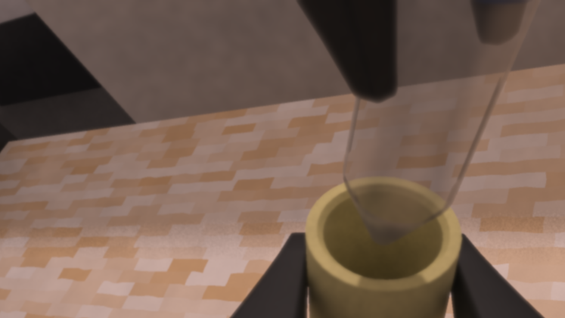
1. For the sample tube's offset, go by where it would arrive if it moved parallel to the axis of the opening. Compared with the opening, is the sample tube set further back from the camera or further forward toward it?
Further forward
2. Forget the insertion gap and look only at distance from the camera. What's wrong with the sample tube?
Too close to the camera.
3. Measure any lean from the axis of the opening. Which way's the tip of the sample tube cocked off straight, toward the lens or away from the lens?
Away
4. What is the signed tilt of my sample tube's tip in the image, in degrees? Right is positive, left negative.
-7°
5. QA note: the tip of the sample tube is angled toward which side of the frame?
Left
